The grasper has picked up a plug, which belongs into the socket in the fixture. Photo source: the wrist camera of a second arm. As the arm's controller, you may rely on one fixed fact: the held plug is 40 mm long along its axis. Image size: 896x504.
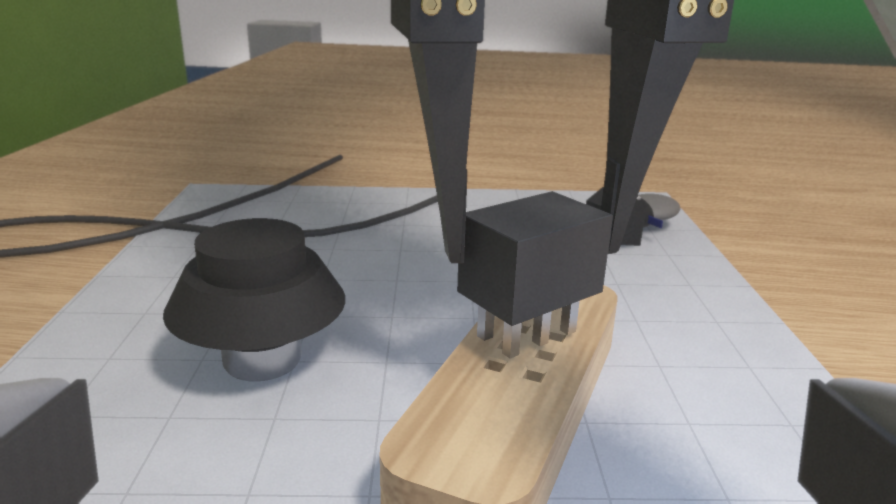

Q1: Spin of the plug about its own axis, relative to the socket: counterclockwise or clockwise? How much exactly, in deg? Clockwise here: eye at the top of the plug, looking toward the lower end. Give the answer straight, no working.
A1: 30° clockwise
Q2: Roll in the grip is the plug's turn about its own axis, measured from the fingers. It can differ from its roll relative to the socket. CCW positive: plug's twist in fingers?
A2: +25°
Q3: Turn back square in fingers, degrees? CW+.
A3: +25°
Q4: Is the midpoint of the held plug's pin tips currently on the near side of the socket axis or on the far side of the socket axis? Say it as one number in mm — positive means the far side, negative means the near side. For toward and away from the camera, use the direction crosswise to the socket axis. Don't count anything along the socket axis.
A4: 6
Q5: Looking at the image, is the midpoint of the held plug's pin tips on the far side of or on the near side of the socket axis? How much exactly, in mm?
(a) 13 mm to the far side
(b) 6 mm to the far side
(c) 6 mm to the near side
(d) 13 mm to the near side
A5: b
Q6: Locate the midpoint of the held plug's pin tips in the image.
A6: (526, 333)
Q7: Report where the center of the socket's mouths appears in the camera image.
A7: (525, 349)
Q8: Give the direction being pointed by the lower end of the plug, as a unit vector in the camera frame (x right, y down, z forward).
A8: [-0.03, 0.91, 0.41]
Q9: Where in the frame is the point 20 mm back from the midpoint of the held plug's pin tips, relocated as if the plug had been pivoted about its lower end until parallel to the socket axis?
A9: (531, 276)
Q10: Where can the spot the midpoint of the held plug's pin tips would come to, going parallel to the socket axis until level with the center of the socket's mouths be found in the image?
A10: (526, 338)
